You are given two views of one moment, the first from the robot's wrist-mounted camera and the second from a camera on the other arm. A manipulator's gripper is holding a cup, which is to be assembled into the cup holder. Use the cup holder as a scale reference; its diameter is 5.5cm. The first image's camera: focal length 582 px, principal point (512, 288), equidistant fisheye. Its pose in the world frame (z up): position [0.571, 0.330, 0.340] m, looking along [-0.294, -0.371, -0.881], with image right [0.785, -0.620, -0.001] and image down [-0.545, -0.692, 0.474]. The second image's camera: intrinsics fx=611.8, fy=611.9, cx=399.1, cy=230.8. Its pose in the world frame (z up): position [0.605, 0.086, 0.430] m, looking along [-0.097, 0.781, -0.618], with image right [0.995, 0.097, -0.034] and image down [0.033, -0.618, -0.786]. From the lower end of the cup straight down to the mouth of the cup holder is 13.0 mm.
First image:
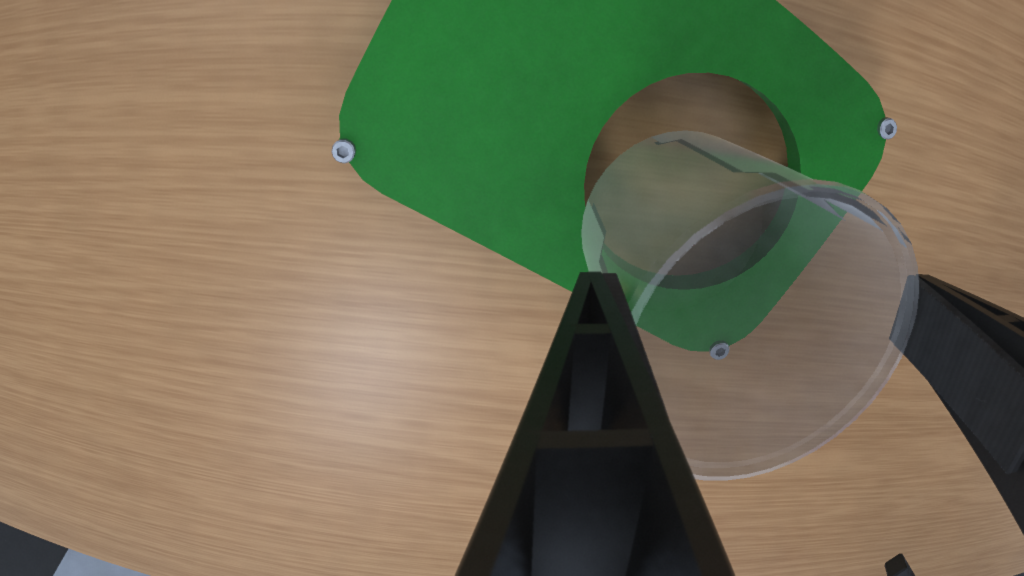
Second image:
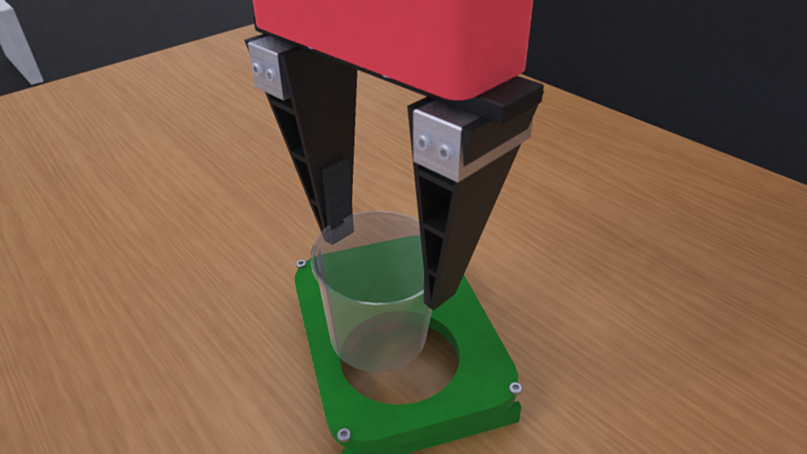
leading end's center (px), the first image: (677, 227)
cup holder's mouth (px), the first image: (698, 187)
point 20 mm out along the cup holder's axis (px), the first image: (725, 218)
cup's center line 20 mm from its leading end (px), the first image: (712, 268)
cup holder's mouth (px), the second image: (399, 354)
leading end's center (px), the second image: (378, 332)
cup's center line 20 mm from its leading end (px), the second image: (378, 302)
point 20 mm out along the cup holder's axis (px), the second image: (398, 323)
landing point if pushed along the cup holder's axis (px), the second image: (379, 351)
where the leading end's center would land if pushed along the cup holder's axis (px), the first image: (663, 206)
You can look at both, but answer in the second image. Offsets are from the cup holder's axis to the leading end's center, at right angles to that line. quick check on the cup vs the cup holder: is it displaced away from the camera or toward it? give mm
away from the camera, 3 mm
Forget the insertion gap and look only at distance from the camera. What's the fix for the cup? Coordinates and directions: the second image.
Move it toward the camera.
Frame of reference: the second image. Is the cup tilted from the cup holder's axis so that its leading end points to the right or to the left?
left
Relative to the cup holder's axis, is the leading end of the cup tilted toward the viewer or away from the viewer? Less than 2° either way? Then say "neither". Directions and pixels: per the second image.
away
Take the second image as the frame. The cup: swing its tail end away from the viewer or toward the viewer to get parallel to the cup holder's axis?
away
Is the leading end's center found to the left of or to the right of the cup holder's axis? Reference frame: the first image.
left
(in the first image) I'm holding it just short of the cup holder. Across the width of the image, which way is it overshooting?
To the left.
